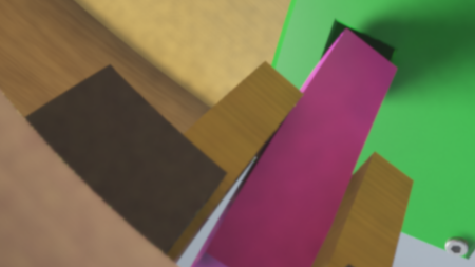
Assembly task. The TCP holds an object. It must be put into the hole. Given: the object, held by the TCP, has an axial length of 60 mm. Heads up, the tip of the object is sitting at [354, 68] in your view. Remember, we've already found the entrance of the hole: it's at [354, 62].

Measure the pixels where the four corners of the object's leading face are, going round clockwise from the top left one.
[346, 28], [397, 68], [362, 104], [314, 68]
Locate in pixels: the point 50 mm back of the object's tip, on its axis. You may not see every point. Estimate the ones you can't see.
[261, 243]
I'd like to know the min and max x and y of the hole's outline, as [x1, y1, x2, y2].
[317, 21, 394, 102]
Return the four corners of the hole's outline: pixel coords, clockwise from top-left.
[336, 21], [394, 49], [372, 102], [317, 75]
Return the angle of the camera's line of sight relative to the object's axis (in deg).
36°
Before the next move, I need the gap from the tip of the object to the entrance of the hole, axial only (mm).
1.6 mm
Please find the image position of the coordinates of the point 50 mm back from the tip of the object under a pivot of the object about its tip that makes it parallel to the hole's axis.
[249, 206]
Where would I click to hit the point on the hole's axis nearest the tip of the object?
[352, 65]
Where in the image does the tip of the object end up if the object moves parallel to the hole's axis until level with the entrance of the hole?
[356, 65]
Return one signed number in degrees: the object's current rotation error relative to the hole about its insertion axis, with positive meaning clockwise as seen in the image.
17
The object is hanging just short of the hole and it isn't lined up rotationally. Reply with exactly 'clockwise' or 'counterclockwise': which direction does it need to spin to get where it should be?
counterclockwise
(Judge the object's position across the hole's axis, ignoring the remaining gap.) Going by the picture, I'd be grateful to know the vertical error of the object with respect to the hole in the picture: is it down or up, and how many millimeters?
Down, 0.6 mm
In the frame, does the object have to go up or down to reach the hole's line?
It has to go up in the frame.
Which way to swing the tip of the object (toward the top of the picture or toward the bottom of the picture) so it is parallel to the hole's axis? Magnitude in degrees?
Down, 9°
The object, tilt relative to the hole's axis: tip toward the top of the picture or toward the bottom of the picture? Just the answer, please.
Up
